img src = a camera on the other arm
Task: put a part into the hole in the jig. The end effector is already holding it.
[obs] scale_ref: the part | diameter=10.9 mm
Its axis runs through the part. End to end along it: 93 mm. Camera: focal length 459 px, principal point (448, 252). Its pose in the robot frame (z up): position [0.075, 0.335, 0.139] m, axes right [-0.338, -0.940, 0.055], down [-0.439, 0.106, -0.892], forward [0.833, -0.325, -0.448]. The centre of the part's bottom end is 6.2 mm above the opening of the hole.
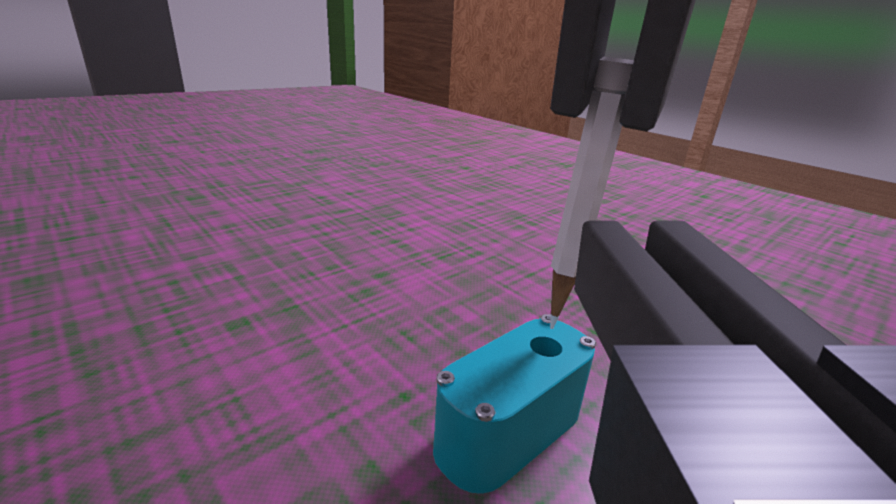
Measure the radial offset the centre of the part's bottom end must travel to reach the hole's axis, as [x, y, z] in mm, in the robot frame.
[-2.2, 2.6, 0.0]

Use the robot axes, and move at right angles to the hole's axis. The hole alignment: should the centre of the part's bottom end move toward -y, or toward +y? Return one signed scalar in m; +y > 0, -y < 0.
0.0026

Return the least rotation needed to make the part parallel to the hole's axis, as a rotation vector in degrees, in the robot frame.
[-4, -1, 0]

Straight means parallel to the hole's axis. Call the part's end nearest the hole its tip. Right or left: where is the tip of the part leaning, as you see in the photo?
left

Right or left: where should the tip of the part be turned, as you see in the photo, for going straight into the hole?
right

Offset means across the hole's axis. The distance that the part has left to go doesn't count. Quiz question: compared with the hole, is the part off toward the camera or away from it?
Away from it

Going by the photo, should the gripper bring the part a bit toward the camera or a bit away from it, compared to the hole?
A bit toward the camera, 3.3 mm.

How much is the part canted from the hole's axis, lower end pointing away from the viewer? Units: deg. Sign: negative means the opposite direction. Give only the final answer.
-3

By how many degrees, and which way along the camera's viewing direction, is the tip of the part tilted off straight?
3° toward the camera
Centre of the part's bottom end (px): (551, 328)
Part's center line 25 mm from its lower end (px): (566, 268)
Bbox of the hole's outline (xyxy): [529, 336, 562, 357]
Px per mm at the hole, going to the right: 2.8
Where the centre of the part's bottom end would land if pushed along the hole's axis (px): (549, 341)
